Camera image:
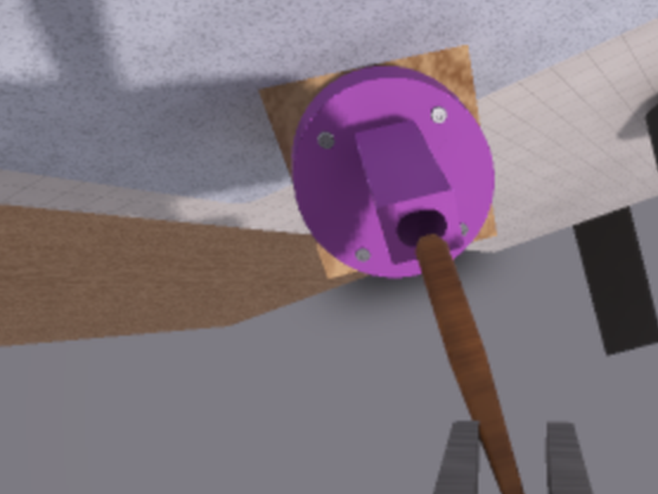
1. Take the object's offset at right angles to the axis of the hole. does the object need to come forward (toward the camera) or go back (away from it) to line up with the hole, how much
back, 4.1 mm

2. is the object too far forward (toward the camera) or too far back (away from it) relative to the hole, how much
too far forward, 4.1 mm

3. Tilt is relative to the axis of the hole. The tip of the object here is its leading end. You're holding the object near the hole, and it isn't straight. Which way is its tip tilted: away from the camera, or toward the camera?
toward
